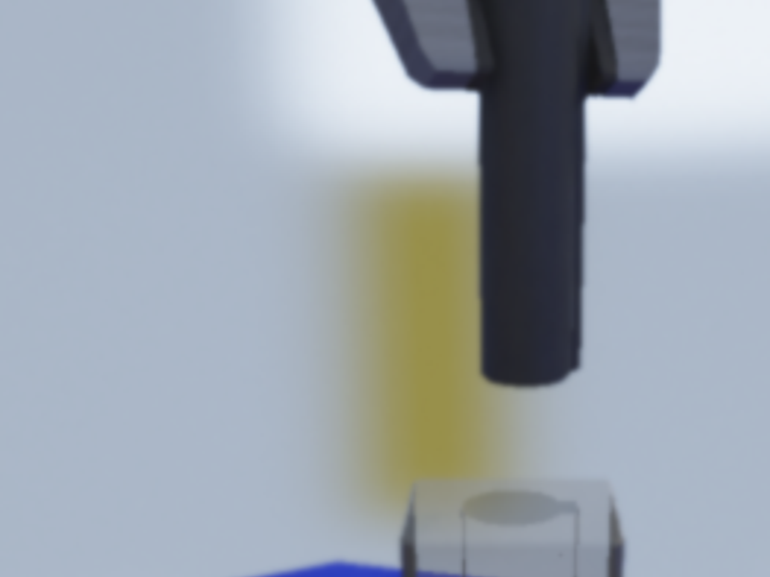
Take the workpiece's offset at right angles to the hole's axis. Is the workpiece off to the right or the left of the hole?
It's off to the right.
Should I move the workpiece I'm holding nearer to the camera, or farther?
I should move it nearer.
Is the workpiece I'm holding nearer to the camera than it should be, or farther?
It's farther than it should be.
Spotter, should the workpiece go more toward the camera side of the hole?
Yes
